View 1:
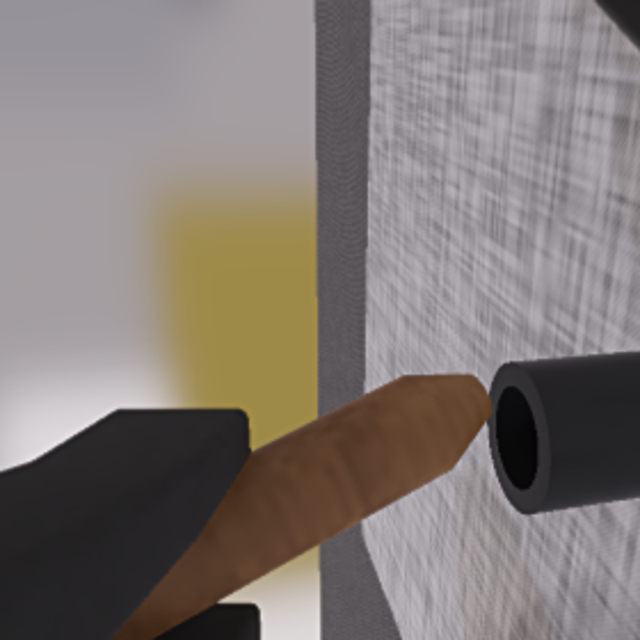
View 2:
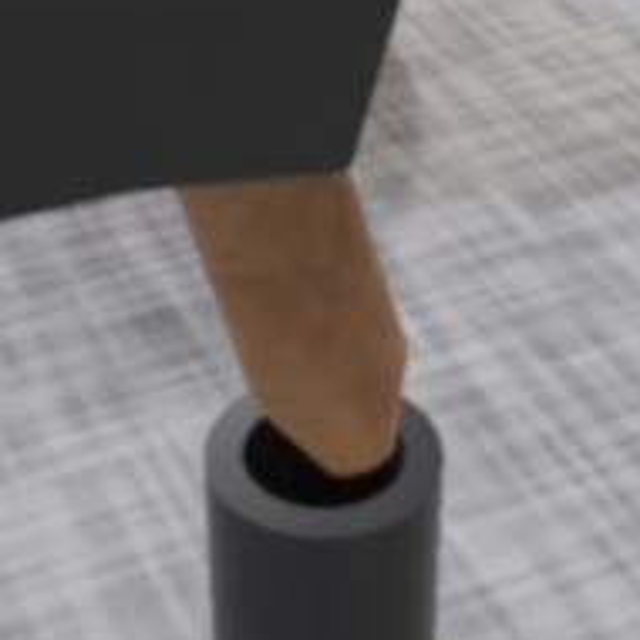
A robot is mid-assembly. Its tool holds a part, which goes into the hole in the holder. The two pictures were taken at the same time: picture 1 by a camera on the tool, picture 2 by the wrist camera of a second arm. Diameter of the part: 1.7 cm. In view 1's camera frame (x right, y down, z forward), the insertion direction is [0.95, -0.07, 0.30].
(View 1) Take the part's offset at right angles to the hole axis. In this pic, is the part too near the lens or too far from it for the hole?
Too near
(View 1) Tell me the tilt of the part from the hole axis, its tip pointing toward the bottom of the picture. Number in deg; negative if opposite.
-21
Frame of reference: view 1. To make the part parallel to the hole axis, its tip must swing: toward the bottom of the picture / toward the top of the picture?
down
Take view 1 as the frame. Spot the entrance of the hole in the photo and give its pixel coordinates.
[515, 437]
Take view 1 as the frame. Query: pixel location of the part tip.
[479, 394]
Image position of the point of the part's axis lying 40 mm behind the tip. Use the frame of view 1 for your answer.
[255, 514]
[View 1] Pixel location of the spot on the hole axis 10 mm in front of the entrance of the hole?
[461, 444]
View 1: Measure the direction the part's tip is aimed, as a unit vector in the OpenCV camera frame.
[0.84, -0.42, 0.34]
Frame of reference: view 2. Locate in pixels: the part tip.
[358, 452]
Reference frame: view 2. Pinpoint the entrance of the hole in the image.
[323, 451]
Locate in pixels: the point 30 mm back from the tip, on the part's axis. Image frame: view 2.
[269, 200]
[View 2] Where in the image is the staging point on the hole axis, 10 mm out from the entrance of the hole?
[323, 381]
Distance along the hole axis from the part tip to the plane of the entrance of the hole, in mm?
7.6 mm
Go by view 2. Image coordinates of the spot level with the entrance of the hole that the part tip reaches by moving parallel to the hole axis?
[357, 506]
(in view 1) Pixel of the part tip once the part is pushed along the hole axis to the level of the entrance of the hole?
[521, 390]
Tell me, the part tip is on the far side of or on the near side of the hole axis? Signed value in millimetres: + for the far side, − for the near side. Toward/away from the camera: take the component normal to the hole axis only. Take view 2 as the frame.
-8.5
